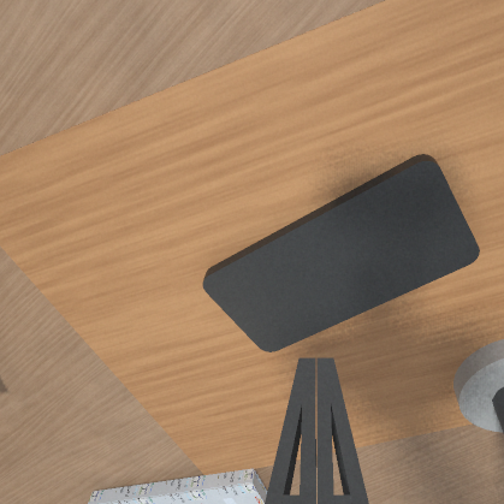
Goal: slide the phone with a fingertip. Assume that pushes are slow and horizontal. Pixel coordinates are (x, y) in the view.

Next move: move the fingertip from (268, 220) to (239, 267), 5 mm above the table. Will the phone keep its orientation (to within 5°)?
No.
